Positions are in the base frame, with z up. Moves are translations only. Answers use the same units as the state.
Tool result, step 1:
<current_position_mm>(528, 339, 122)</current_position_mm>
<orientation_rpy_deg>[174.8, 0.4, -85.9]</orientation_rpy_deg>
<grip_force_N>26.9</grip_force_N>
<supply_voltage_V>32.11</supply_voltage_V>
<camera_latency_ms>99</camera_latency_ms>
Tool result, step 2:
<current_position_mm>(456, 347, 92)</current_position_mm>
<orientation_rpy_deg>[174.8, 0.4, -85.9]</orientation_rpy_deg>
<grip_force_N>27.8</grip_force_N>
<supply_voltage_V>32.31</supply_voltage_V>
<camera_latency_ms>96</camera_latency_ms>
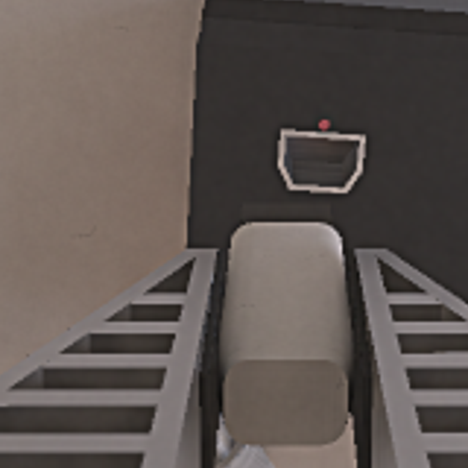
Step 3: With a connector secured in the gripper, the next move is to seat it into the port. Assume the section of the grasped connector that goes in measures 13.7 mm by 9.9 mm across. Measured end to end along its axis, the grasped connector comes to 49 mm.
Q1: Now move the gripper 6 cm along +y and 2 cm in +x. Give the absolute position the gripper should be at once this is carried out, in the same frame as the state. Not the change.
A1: (476, 407, 92)
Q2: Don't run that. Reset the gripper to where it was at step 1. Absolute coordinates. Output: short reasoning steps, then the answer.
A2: Now at (456, 347, 92)
Move by (72, -8, 30)
x: 456 + 72 = 528
y: 347 - 8 = 339
z: 92 + 30 = 122
=> (528, 339, 122)
